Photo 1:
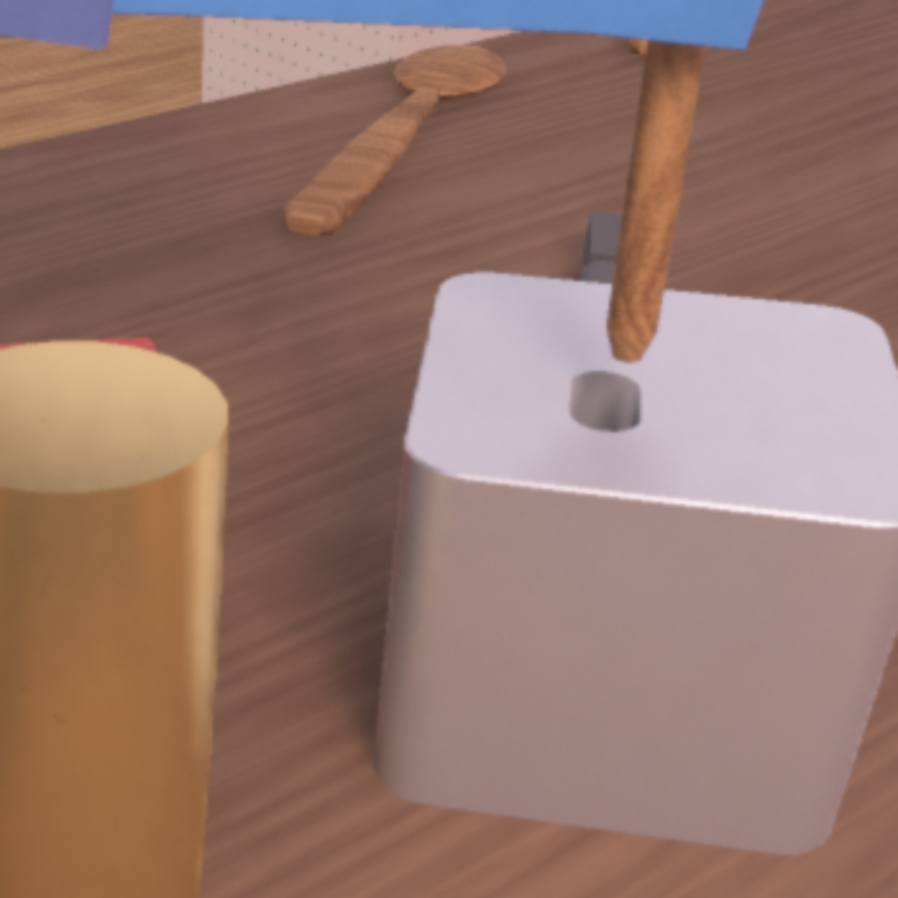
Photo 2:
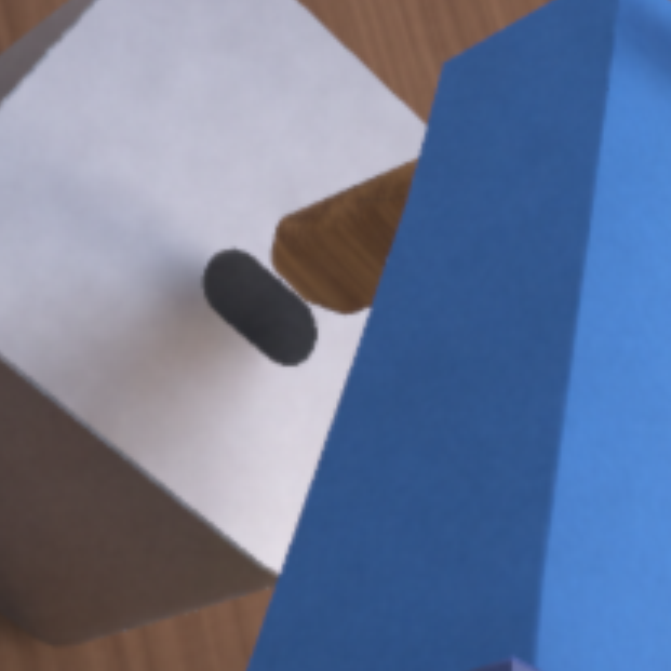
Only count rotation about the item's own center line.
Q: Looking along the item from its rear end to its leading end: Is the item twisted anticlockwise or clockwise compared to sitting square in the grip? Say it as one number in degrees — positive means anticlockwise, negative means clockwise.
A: -18

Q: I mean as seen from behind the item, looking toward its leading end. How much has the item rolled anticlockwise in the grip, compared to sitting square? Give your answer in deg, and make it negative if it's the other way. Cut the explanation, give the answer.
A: -18
